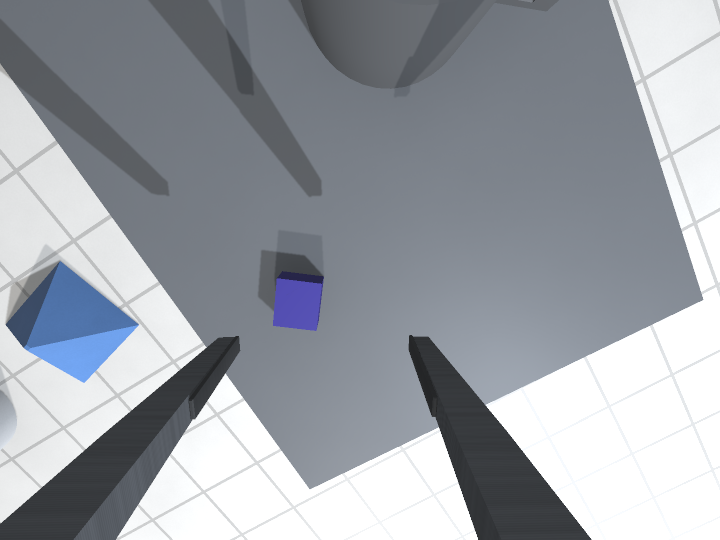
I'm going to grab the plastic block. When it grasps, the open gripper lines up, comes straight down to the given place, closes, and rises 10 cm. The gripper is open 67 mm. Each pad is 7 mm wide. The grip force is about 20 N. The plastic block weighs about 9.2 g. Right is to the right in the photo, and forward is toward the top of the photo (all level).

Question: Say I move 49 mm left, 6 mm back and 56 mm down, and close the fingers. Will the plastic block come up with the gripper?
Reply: No

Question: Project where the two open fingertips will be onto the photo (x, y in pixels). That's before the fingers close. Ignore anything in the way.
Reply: [181, 309] and [304, 309]

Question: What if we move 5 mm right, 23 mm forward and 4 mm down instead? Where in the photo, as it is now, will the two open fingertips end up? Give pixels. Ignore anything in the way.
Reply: [252, 285] and [422, 285]

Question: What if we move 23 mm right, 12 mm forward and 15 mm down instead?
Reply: [302, 301] and [456, 301]
